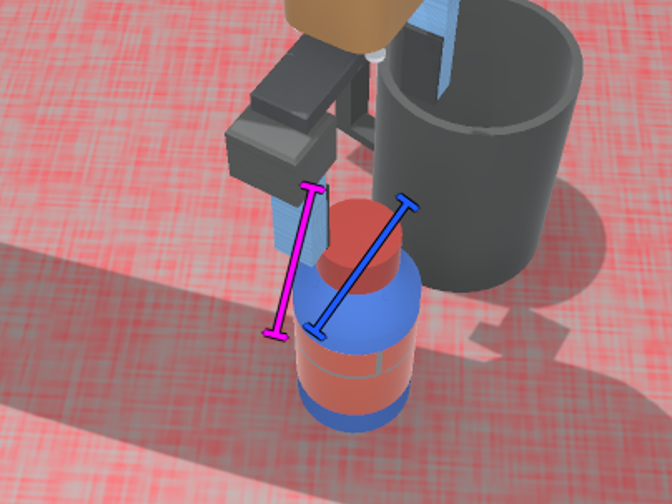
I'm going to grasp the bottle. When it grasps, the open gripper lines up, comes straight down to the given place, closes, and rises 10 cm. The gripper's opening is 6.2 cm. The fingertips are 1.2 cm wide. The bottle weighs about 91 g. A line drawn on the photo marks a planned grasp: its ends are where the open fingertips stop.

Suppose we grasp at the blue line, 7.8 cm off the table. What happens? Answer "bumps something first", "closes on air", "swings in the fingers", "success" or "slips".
success
